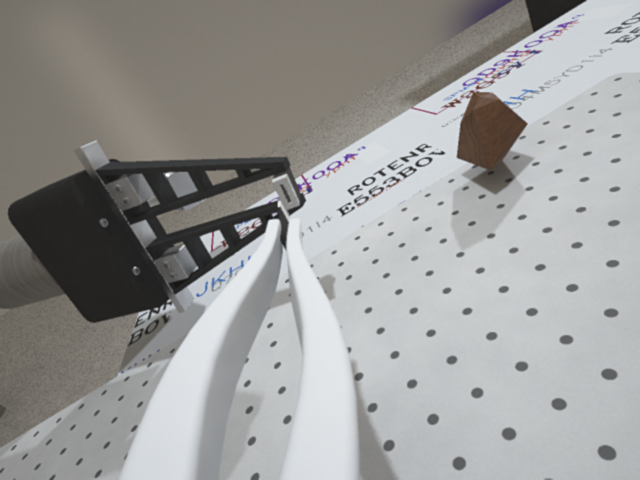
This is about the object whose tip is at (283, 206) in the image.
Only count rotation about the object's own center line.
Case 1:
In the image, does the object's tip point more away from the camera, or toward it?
Away
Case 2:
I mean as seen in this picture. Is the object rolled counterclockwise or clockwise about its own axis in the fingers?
Counterclockwise
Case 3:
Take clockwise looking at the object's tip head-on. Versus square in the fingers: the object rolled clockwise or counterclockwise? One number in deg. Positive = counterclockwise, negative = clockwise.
-21
